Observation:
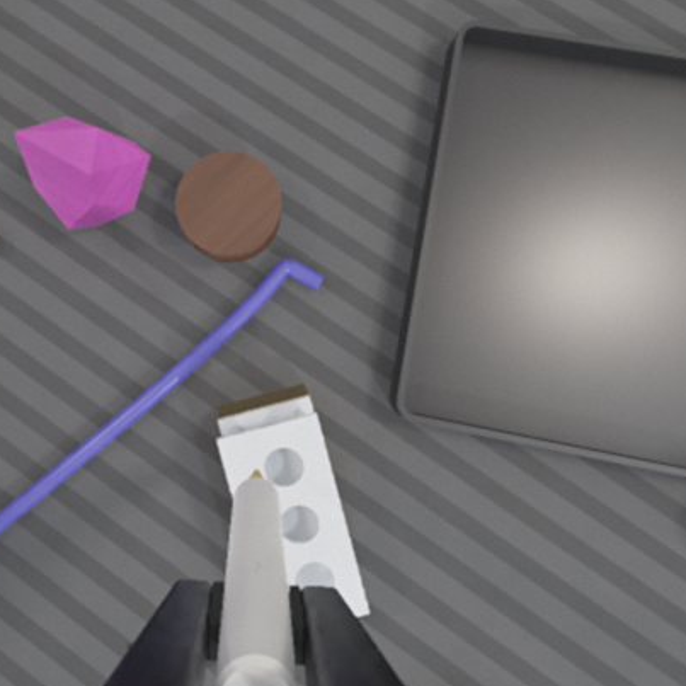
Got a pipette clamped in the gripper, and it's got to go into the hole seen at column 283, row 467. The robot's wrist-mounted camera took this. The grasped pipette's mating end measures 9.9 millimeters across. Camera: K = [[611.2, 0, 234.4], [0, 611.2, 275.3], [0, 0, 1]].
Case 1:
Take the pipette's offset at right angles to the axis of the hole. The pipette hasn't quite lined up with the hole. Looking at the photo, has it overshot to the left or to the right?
It has overshot to the left.
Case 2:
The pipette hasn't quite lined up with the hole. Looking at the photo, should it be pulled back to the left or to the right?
It should be pulled back to the right.
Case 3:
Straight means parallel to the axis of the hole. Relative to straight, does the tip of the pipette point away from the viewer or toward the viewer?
away
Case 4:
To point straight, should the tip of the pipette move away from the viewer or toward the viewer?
toward
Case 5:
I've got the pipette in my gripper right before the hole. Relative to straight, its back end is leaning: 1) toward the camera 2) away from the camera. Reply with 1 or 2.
1
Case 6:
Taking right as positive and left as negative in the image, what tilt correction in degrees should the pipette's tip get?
-2°
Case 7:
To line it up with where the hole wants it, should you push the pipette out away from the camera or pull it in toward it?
Push out
